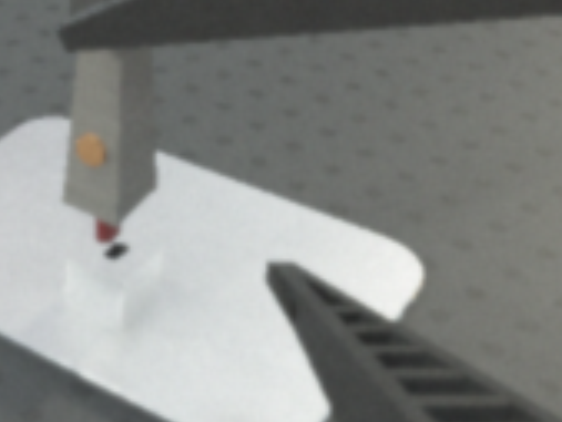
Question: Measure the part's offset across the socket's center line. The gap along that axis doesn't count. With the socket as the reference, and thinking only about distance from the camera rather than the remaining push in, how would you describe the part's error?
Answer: Closer to the camera than the target
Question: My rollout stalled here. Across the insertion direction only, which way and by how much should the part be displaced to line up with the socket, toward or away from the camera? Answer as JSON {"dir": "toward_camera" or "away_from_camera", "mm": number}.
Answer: {"dir": "away_from_camera", "mm": 3.8}
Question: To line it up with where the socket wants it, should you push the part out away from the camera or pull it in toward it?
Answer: Push out
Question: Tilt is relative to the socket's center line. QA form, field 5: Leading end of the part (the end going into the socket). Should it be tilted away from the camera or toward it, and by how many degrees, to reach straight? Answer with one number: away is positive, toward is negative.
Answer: -4.9°
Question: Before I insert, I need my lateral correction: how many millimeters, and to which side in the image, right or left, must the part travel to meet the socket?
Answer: 1.8 mm, right
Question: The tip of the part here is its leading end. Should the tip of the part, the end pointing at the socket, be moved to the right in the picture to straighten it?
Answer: No
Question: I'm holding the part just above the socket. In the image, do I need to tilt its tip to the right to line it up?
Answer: No
